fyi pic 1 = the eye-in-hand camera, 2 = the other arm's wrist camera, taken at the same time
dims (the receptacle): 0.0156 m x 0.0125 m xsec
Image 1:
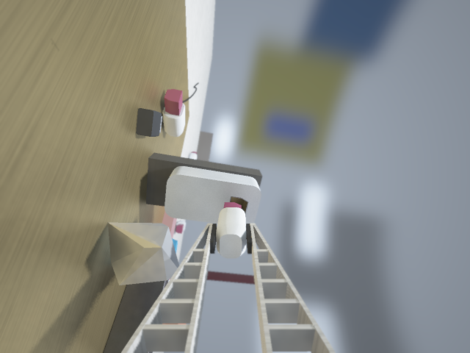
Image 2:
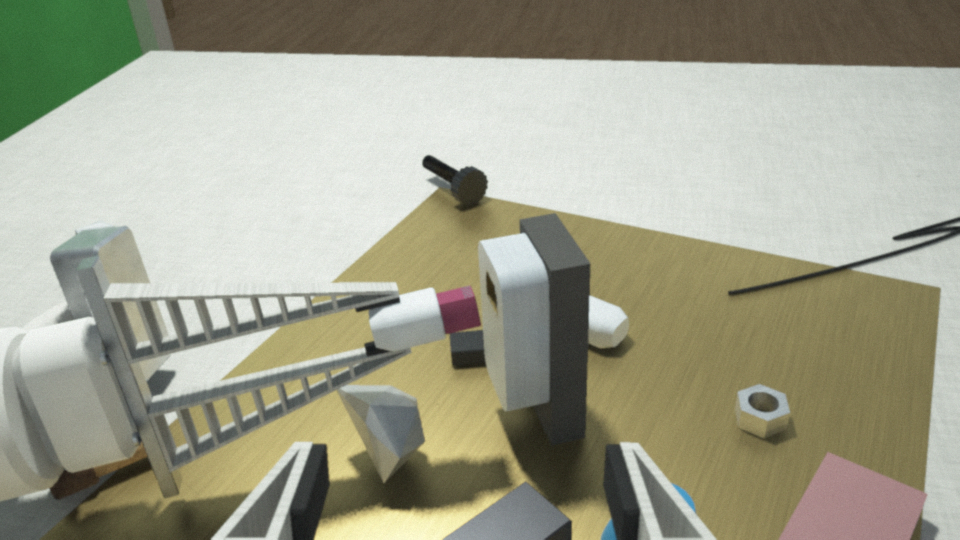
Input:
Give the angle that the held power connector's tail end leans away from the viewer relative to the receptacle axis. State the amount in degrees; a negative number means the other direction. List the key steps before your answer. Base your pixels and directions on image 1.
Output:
Tip at [232, 211]
30 mm back along its center line: [231, 235]
If it were straight, that would be at [235, 238]
The difference has a component of 3.3 px toward the viewer
At about 1.44 px/mm, that's 3.3 / 1.44 = 2.3 mm
Its tail end leans asin(2.3 / 30) = 4° that way, so its tip points away from the viewer
Final answer: -4
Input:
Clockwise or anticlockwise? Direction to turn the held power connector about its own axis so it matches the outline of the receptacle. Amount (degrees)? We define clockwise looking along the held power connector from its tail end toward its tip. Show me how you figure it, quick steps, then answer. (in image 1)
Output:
Across its tip, its midline runs from [224, 211] to [241, 211]
Matched to the receptacle, that would run from [224, 210] to [241, 213]
So it's rolled about 11° anticlockwise
Final answer: clockwise, 11°
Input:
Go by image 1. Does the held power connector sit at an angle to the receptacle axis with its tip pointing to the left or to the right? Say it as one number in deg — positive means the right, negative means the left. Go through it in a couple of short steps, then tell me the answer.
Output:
Tip at [232, 211]
30 mm back along its center line: [231, 235]
If it were straight, that would be at [235, 238]
The difference has a component of 3.9 px to the left
At about 1.74 px/mm, that's 3.9 / 1.74 = 2.2 mm
Its tail end leans asin(2.2 / 30) = 4° that way, so its tip points to the right
Final answer: 4
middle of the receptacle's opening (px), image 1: [237, 207]
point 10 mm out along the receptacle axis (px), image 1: [239, 214]
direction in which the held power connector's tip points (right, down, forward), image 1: [0.02, -0.30, 0.95]
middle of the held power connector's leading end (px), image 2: [475, 304]
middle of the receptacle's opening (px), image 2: [491, 291]
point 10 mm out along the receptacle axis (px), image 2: [466, 296]
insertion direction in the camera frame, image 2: [0.97, -0.18, 0.18]
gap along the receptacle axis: 6.6 mm
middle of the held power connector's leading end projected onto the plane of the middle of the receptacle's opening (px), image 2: [492, 300]
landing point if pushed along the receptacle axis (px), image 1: [232, 207]
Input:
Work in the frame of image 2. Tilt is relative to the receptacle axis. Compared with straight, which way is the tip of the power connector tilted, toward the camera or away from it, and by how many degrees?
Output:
Toward the camera, 6°
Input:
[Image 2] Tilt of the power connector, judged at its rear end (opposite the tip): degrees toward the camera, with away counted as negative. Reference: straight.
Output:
-6°
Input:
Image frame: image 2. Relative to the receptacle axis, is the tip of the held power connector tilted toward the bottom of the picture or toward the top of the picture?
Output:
up
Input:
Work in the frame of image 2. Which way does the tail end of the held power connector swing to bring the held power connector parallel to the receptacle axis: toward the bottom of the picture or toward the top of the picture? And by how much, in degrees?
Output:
up, 3°
